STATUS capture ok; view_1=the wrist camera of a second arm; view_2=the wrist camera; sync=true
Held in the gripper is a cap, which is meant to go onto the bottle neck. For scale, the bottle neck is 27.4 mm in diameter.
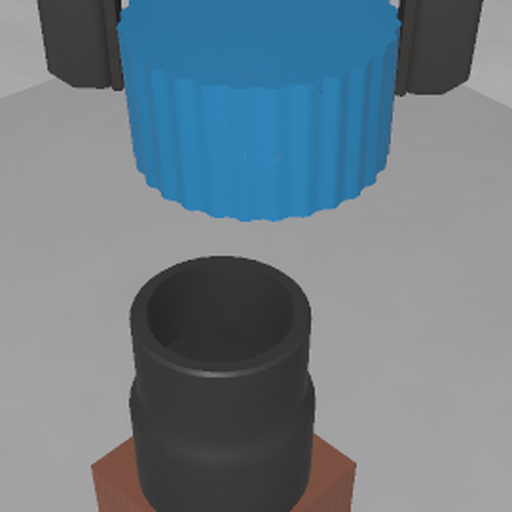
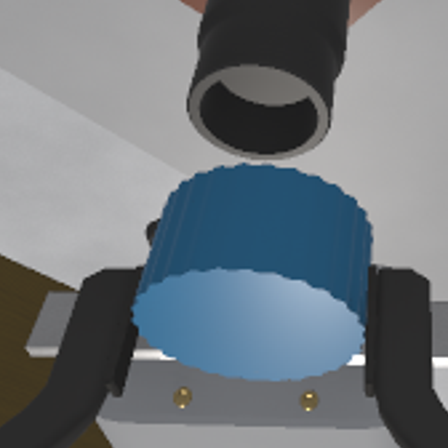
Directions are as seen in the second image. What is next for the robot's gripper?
Shift the cap 5.1 mm left and 3.6 mm to the far side. Then slide it straight on.
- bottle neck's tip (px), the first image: [220, 310]
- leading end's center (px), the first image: [261, 144]
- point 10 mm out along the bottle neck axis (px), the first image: [219, 257]
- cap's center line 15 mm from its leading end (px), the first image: [259, 37]
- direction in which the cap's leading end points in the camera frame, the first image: [0.01, 0.70, 0.71]
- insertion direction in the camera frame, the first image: [-0.02, 0.71, 0.70]
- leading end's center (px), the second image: [269, 229]
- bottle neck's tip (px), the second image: [259, 116]
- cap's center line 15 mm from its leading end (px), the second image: [252, 315]
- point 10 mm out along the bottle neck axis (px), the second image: [251, 156]
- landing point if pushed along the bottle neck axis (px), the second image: [288, 107]
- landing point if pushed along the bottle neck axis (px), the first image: [259, 300]
